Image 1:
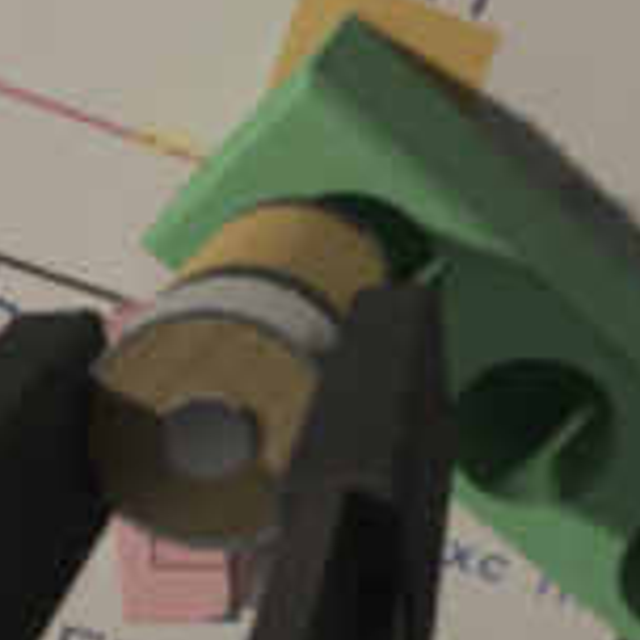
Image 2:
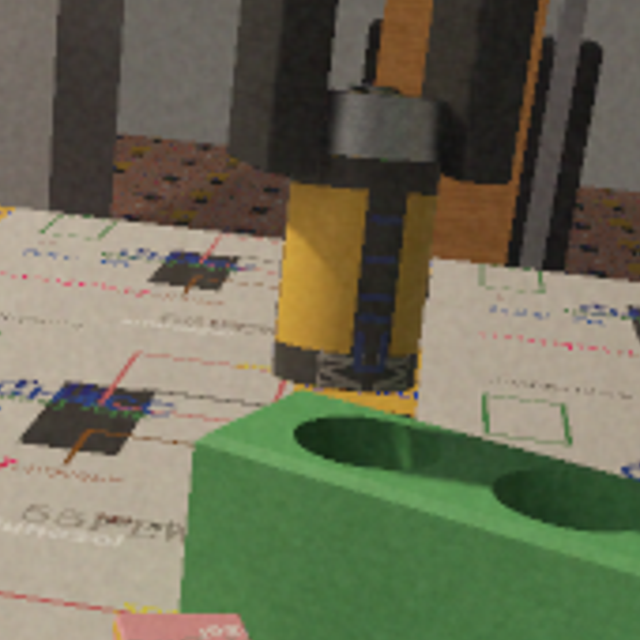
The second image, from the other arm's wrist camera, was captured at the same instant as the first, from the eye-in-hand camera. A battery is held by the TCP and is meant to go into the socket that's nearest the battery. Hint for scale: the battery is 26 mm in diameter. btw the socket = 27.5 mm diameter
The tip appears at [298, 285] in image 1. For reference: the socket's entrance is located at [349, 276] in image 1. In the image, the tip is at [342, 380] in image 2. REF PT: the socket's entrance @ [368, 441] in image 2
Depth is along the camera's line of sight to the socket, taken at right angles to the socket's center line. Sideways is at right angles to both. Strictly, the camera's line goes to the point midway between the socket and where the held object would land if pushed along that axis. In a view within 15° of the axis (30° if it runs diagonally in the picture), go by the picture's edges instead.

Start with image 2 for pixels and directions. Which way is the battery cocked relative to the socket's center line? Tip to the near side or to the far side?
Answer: Near side
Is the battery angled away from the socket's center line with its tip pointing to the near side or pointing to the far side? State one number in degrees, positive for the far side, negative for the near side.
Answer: -9
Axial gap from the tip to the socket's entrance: 0.0104 m
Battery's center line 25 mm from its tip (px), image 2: [357, 240]
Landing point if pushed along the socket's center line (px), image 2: [335, 434]
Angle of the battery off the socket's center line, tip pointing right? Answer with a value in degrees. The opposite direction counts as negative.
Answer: 1
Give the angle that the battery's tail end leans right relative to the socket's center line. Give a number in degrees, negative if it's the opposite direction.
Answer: -1
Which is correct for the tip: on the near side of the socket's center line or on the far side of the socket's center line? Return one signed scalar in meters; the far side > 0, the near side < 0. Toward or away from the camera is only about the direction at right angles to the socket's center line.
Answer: 0.0015
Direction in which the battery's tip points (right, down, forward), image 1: [-0.07, -0.20, 0.98]
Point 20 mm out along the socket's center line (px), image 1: [325, 340]
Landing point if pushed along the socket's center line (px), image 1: [312, 255]
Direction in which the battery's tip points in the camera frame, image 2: [-0.08, 0.97, 0.25]
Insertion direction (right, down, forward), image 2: [-0.08, 0.92, 0.39]
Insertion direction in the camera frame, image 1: [-0.03, -0.34, 0.94]
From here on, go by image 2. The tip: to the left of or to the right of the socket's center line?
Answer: Left
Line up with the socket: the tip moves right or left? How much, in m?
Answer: Right, 0.0061 m
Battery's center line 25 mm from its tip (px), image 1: [262, 346]
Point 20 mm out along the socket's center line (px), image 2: [383, 335]
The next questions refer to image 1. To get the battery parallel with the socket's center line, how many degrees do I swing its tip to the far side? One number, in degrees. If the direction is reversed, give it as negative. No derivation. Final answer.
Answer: -9
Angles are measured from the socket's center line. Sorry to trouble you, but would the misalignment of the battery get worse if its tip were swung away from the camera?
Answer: Yes
